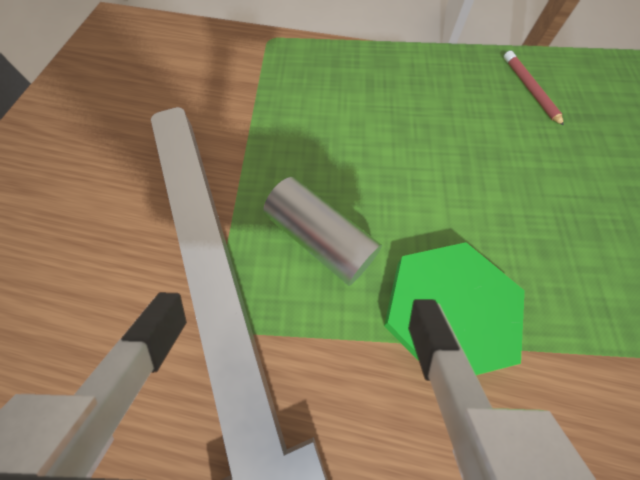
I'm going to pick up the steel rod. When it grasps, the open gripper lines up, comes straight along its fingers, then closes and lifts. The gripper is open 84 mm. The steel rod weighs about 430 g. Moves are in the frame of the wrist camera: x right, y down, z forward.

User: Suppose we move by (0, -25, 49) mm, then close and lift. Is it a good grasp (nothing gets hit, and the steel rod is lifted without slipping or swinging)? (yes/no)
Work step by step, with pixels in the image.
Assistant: Open fingertips: (223, 240) and (382, 244)
Their height above the table: 41 mm
Way in: clear.
Between the pads: nothing. They close 8 mm short of it.
Answer: no

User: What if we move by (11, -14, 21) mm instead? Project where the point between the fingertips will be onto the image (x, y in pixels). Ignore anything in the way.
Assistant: (324, 268)

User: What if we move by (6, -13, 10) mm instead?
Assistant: (314, 272)

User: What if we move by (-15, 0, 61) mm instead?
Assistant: (278, 286)
